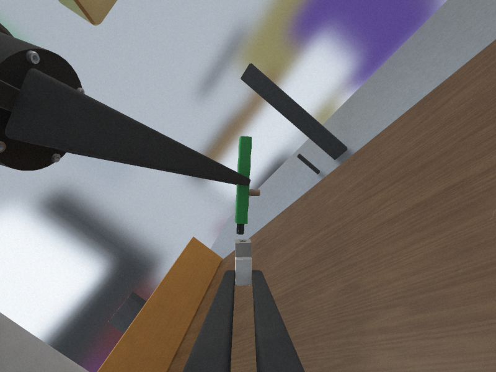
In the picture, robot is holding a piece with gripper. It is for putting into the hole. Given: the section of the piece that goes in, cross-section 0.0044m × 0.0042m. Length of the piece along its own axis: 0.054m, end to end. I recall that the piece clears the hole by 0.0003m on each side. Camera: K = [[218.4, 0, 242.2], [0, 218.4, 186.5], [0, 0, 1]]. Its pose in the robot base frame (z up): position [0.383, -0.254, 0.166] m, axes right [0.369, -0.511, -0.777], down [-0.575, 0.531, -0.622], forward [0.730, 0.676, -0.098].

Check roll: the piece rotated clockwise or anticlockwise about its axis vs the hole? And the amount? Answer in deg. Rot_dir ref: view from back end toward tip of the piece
Hard to tell from this view: probably between 46° clockwise and 14° anticlockwise. I'd look again from closer, or from another side.
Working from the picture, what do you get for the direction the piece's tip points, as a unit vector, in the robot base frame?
[-0.55, 0.60, -0.59]
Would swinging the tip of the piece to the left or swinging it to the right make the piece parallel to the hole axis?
Right
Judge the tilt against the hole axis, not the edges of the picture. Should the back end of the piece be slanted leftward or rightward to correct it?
It should be slanted leftward.
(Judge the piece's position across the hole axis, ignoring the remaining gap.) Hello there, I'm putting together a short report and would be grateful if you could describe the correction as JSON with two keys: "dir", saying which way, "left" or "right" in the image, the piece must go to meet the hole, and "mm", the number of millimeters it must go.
{"dir": "right", "mm": 1}
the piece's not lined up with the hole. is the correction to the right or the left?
to the right
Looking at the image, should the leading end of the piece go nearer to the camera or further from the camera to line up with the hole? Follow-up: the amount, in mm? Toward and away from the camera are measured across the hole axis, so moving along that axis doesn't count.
Can't tell exactly from this view: probably between 5 mm nearer and 6 mm further. A closer look or another angle would help.
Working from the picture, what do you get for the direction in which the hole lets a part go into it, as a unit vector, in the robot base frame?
[-0.58, 0.52, -0.63]
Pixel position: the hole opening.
(242, 241)
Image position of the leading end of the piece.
(240, 233)
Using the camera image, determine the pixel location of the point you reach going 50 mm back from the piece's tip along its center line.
(245, 144)
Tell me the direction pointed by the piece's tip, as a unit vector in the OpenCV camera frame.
[-0.05, 1.00, 0.06]
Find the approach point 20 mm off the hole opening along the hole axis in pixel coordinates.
(242, 206)
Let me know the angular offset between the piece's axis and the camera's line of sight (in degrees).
75°
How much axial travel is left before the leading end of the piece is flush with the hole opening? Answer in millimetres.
4 mm
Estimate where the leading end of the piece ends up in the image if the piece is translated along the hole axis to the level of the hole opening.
(240, 241)
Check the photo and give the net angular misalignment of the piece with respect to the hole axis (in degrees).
6°
